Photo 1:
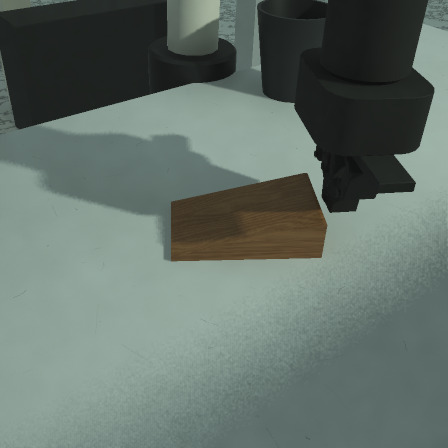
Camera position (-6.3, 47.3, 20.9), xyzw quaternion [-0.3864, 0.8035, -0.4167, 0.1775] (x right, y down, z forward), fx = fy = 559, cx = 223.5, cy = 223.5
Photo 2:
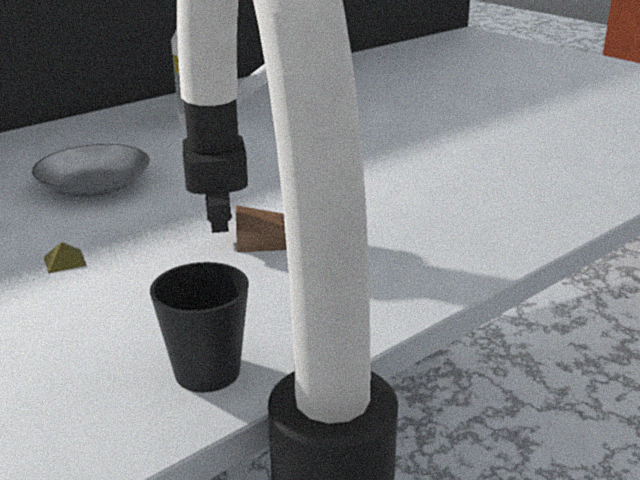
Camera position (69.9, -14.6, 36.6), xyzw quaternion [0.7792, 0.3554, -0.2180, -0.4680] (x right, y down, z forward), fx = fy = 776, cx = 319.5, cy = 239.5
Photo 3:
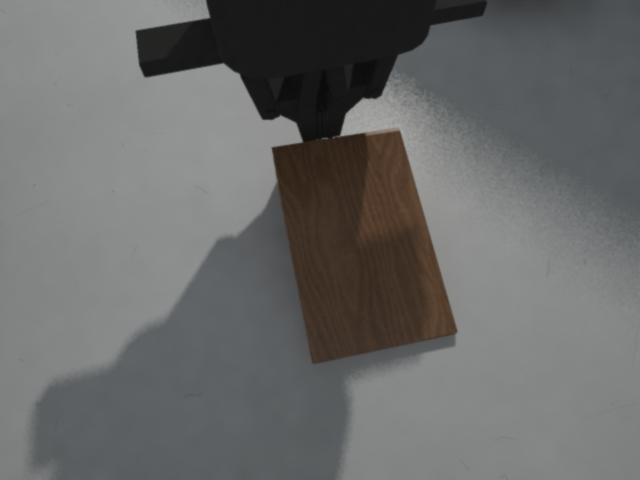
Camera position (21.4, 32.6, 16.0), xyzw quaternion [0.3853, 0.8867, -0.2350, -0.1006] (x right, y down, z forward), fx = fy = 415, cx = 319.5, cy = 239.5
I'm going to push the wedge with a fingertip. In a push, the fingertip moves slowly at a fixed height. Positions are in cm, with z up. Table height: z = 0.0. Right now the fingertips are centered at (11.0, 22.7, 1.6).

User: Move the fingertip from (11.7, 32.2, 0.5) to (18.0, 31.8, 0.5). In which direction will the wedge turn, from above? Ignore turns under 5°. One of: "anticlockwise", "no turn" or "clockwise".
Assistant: clockwise
